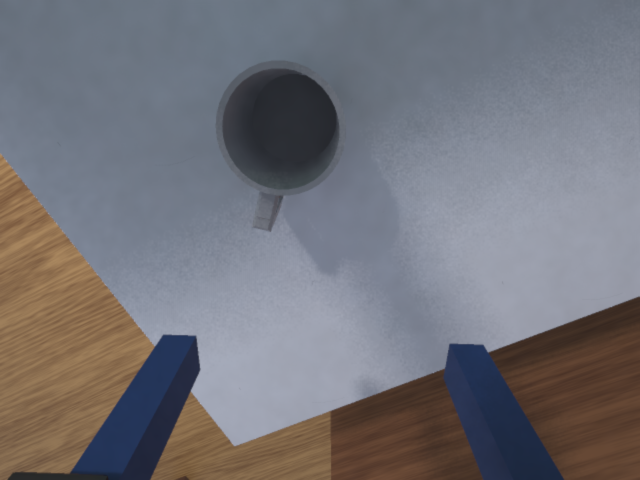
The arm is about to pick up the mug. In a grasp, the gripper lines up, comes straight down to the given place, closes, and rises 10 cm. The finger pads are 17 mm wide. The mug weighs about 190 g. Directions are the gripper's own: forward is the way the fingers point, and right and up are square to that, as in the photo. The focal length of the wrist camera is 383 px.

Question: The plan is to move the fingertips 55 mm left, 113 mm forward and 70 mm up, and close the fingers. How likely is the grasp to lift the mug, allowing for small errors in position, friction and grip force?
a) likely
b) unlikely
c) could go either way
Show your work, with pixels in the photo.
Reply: Open fingertips: [157, 139] and [320, 143]
Their height above the table: 56 mm
Way in: a finger hits the mug at [344, 144].
Answer: b

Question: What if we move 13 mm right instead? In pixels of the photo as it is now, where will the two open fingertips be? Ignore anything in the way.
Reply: [230, 353] and [478, 361]

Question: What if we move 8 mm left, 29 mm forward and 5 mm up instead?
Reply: [199, 305] and [412, 311]
